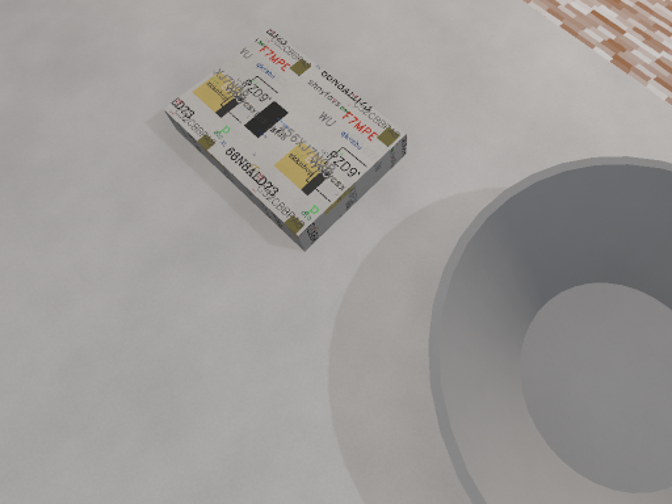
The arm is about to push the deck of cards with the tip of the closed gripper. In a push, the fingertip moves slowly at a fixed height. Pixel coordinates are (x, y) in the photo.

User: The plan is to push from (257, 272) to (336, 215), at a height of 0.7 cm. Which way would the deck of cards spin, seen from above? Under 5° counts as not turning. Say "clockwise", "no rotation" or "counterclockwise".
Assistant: counterclockwise
